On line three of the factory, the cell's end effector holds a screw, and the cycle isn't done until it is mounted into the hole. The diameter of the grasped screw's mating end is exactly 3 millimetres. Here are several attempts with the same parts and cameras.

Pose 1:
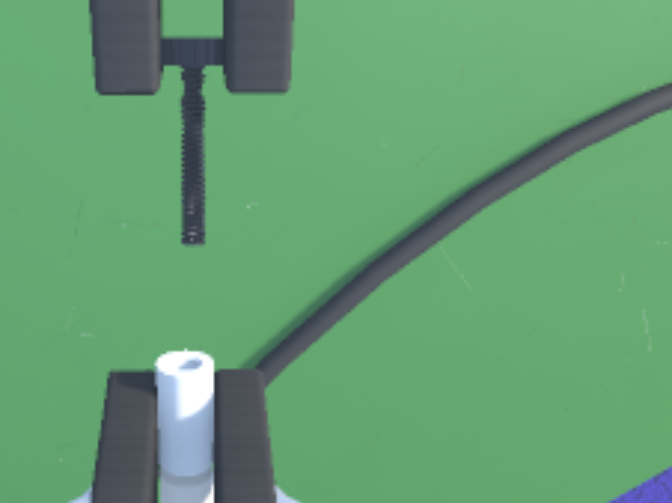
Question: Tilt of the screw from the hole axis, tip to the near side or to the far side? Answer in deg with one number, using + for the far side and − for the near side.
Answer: -4
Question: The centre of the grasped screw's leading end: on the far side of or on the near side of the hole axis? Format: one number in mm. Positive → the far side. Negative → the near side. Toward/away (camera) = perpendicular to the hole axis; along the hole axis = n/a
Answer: -1
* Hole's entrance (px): (184, 363)
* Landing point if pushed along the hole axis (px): (194, 366)

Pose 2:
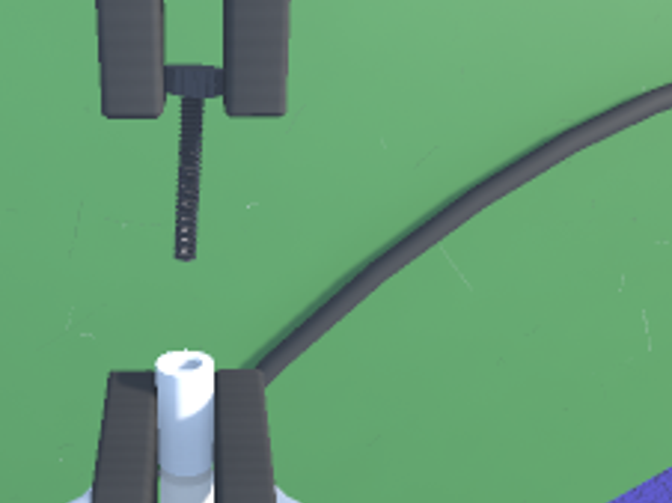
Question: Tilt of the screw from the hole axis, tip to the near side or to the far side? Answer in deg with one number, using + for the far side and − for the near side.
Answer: 0
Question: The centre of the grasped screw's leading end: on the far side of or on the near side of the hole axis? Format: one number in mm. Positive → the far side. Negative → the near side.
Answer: +4
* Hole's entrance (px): (184, 363)
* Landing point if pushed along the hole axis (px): (185, 350)

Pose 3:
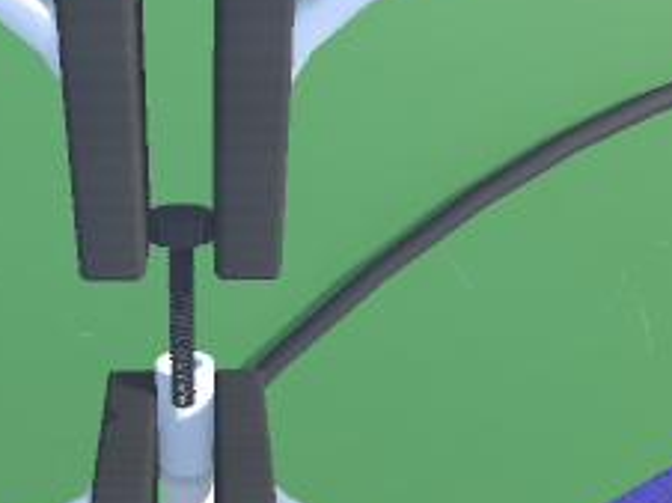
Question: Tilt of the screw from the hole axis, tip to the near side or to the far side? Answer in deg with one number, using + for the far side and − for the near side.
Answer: 0
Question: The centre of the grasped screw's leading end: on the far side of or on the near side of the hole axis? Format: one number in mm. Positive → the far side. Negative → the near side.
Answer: -11
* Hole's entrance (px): (184, 363)
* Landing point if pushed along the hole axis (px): (183, 404)

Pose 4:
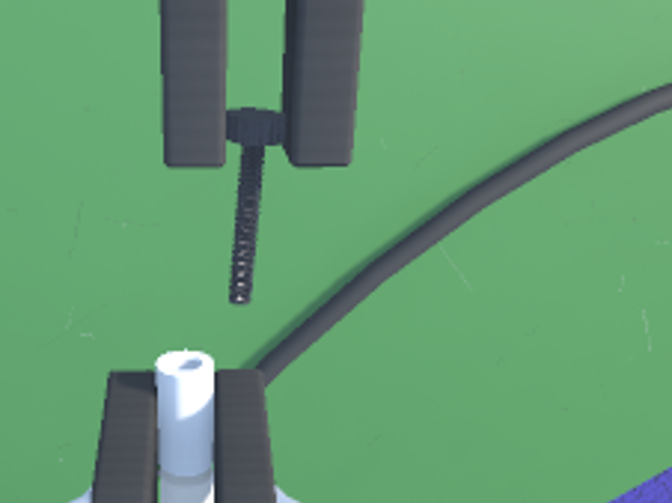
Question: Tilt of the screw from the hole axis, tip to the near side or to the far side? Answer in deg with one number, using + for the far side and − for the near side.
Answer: +2
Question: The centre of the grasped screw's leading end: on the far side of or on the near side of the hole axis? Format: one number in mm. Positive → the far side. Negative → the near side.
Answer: 0
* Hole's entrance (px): (184, 363)
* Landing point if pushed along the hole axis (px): (238, 362)

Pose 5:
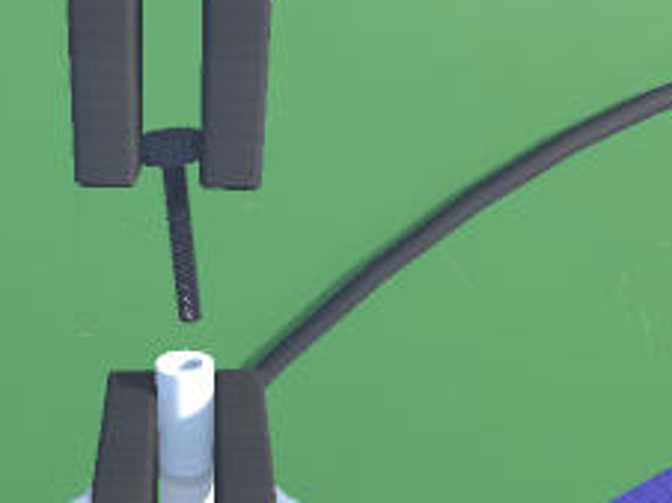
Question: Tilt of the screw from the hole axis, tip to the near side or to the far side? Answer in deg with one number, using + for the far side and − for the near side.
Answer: +1
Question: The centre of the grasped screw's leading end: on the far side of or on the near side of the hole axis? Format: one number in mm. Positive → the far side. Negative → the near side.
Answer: -1
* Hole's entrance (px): (184, 363)
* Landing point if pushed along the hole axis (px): (191, 366)

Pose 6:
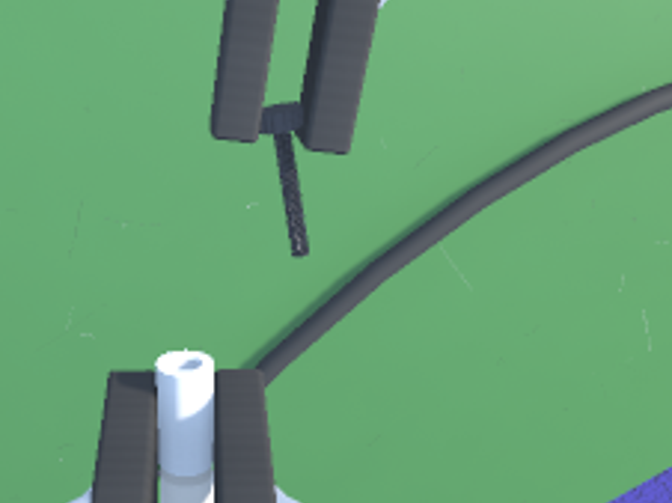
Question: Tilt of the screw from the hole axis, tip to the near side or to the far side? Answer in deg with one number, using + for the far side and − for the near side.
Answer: +3
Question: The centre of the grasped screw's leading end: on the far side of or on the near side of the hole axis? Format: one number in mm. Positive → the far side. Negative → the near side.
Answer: +29
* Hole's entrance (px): (184, 363)
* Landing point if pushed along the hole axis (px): (299, 286)

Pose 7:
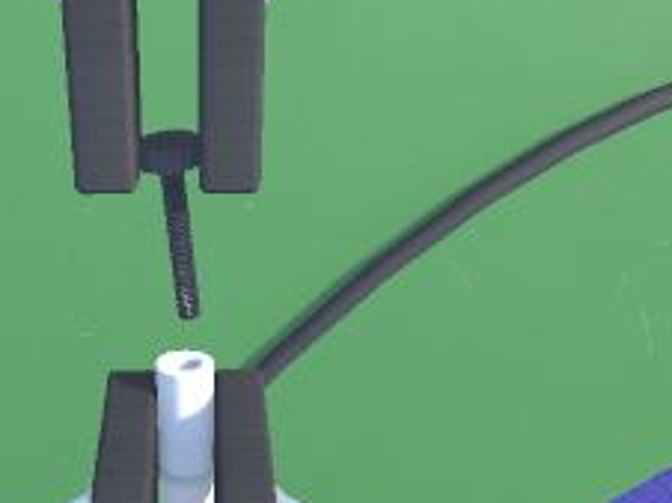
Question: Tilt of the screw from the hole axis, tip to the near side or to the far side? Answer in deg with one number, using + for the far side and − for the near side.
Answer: +7
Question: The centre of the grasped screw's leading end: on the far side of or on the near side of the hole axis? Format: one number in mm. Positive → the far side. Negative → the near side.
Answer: +1
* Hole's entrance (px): (184, 363)
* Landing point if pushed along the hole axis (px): (189, 358)

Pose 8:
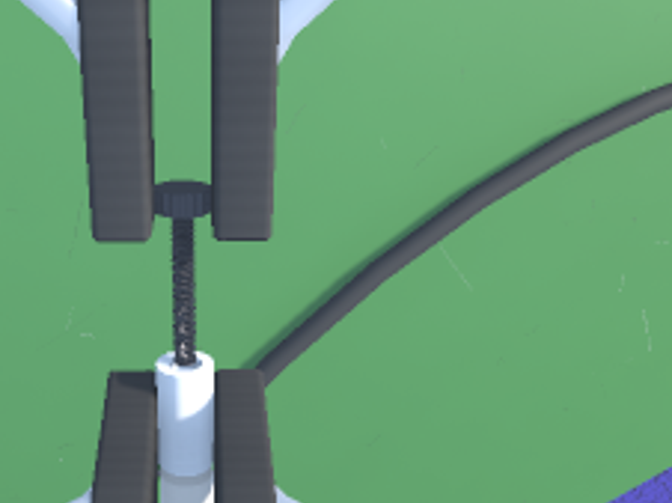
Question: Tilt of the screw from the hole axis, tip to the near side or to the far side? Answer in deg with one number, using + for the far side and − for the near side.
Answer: 0
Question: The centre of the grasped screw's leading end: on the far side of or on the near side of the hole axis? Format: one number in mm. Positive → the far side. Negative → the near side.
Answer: 0
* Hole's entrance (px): (184, 363)
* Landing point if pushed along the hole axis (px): (184, 363)
